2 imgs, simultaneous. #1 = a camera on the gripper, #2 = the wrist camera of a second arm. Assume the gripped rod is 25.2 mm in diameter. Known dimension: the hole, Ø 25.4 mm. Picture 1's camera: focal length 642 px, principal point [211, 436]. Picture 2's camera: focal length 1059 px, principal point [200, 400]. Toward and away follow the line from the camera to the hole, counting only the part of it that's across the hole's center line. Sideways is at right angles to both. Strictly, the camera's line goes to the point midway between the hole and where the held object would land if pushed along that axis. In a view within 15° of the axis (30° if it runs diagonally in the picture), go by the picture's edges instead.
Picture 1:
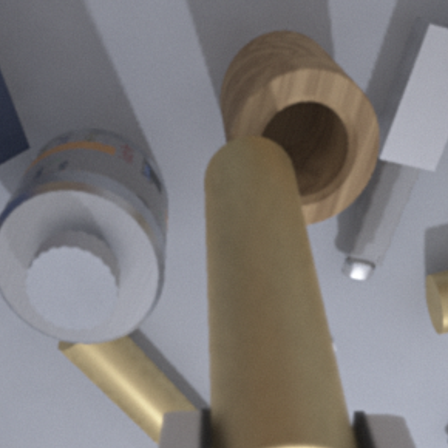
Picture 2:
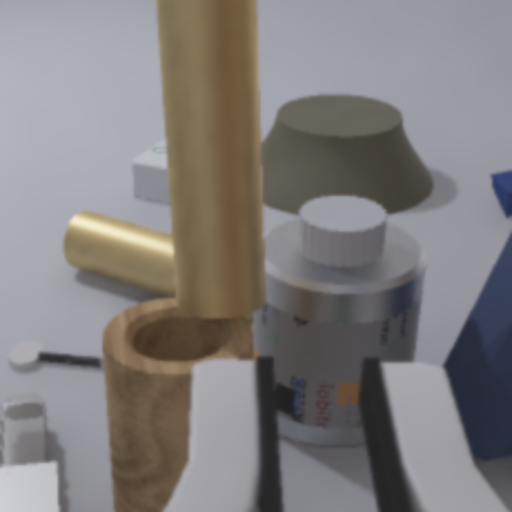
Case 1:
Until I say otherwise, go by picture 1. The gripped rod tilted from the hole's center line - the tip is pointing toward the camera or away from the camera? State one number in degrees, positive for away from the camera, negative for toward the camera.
-8

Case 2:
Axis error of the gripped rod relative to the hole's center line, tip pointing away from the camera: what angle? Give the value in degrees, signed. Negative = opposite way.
-8

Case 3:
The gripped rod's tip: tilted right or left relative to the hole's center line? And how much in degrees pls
Right, 4°
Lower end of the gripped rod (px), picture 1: [249, 181]
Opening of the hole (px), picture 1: [304, 152]
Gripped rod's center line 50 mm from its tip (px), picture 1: [262, 288]
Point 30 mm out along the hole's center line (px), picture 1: [321, 190]
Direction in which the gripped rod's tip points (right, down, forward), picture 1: [-0.02, -0.75, 0.66]
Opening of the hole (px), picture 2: [177, 333]
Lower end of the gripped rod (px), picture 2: [221, 302]
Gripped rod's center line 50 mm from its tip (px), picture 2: [212, 122]
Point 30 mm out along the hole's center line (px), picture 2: [175, 233]
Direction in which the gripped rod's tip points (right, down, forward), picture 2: [0.05, 0.90, 0.43]
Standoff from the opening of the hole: 3.3 mm
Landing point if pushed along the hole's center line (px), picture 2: [221, 312]
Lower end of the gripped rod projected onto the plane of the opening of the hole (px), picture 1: [248, 177]
